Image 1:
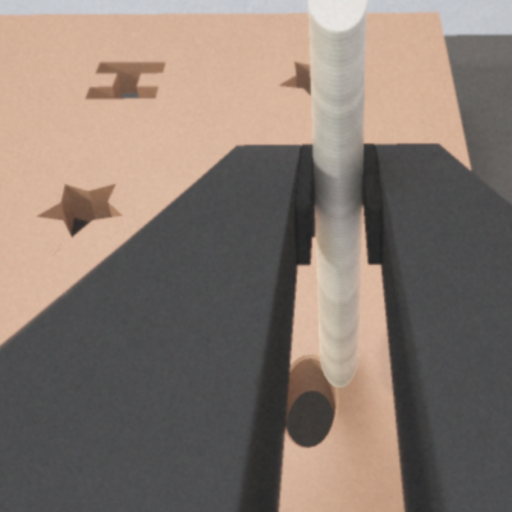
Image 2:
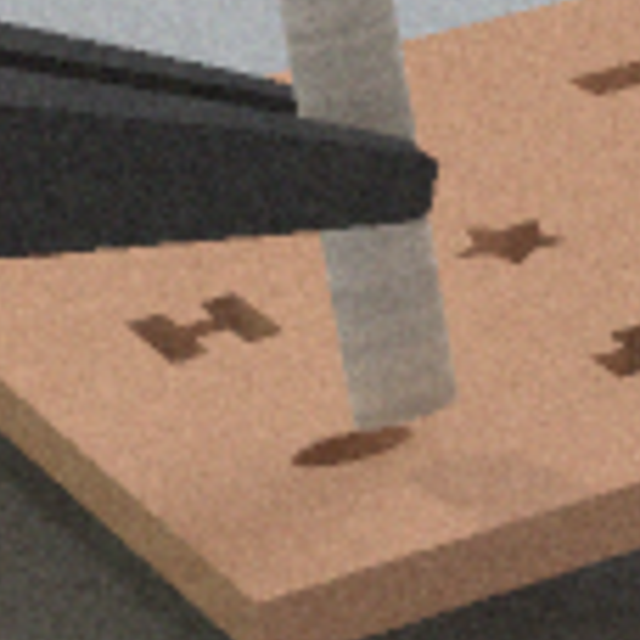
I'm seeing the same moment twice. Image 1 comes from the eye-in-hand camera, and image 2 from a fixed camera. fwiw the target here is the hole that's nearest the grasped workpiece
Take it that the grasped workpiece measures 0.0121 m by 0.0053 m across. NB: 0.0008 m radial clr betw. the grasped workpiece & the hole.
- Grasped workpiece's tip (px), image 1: (339, 348)
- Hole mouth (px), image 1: (309, 399)
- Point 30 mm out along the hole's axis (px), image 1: (300, 227)
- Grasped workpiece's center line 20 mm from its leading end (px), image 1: (338, 241)
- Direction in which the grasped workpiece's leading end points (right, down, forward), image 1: [-0.01, 0.74, 0.67]
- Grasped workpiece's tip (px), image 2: (406, 410)
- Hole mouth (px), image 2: (352, 444)
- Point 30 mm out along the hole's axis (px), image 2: (314, 183)
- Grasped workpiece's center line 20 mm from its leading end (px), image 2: (377, 238)
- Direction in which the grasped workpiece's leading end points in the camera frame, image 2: [0.04, 0.85, 0.53]
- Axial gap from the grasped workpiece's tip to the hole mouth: 4 mm
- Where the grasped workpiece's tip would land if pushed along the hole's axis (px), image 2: (410, 444)
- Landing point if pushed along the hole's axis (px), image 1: (339, 368)

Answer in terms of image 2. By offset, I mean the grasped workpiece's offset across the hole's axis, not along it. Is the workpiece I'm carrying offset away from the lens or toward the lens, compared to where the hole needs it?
It's offset toward the lens.

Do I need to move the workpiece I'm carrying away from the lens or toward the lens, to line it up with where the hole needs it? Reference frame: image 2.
I need to move it away from the lens.

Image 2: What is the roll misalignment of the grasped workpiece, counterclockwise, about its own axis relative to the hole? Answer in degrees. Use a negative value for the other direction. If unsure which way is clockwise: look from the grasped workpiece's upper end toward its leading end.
0

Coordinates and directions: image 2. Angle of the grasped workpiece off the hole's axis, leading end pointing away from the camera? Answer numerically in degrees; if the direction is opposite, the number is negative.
1

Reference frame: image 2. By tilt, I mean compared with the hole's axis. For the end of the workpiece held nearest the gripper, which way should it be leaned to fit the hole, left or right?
right

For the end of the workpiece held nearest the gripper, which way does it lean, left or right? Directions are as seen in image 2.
left
